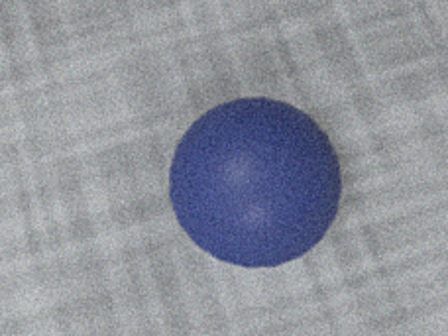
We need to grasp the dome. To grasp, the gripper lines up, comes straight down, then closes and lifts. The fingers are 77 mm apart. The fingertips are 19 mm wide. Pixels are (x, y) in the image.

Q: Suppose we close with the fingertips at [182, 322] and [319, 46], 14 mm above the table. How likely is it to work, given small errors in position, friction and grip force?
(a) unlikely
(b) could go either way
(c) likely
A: a
